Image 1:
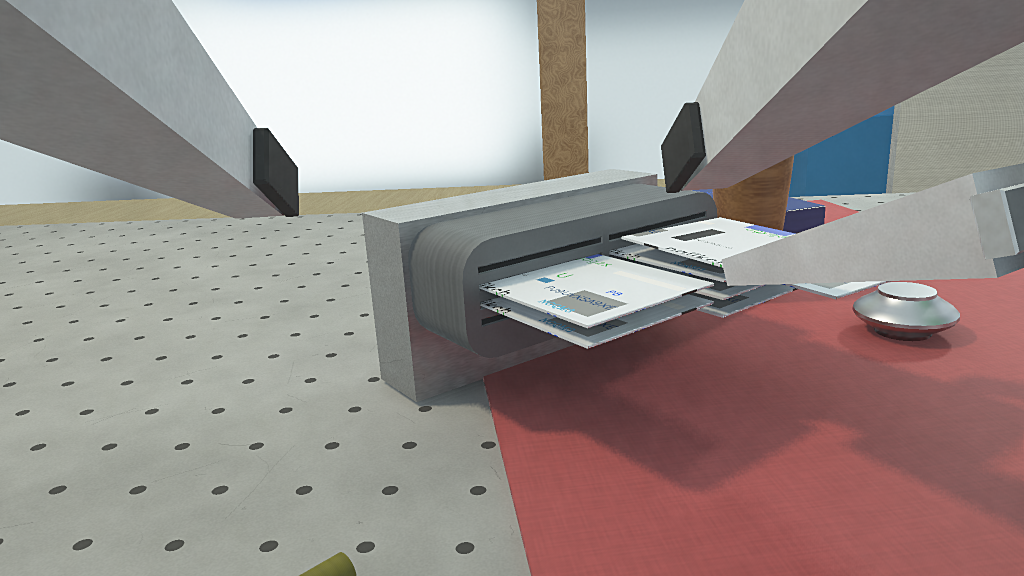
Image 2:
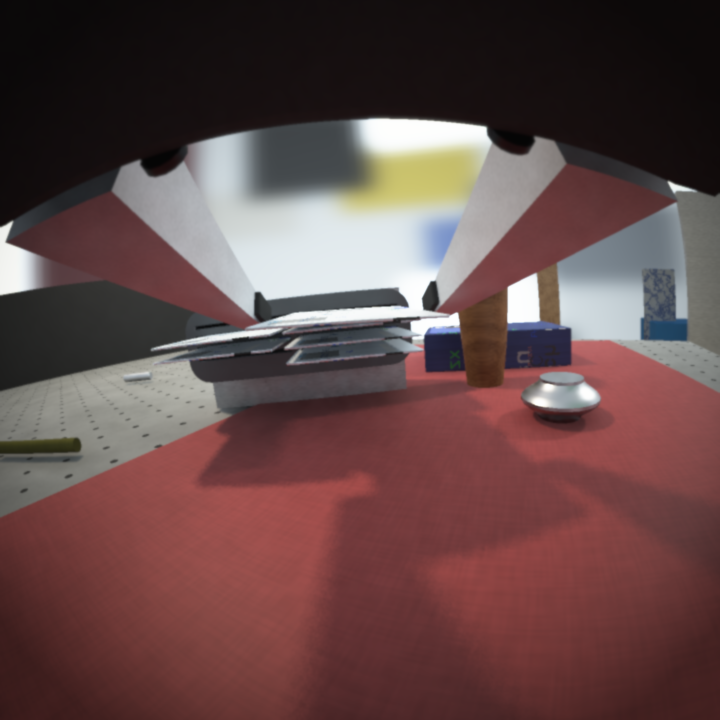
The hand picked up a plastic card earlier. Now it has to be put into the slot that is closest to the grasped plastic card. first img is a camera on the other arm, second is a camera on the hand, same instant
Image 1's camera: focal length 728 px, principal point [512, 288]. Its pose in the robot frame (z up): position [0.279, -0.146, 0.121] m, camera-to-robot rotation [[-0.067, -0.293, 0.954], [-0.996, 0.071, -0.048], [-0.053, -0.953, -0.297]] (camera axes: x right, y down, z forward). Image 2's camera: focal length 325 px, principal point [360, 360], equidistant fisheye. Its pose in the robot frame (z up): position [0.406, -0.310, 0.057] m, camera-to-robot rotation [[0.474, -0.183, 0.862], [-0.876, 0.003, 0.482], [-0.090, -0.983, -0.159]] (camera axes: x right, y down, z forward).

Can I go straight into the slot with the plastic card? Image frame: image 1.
Not yet. Tilt the plastic card's back end 2 degrees toward the top of the picture, pivoting on its tip. Then push it straight in.
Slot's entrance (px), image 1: [660, 225]
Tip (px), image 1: [673, 227]
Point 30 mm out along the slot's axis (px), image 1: [723, 237]
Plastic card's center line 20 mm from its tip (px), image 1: [713, 237]
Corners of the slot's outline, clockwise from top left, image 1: [611, 235], [705, 212], [705, 216], [611, 240]
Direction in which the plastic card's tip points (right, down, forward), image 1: [-0.57, -0.25, 0.79]
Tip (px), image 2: [346, 310]
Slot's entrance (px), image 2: [346, 310]
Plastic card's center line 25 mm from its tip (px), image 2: [346, 312]
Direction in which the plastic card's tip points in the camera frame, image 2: [-0.04, -0.19, 0.98]
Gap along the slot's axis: 6.4 mm
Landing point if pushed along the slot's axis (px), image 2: [346, 310]
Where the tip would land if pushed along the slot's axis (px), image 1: [660, 225]
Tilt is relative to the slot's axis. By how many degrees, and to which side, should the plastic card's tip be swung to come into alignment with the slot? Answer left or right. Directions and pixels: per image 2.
2 degrees, left
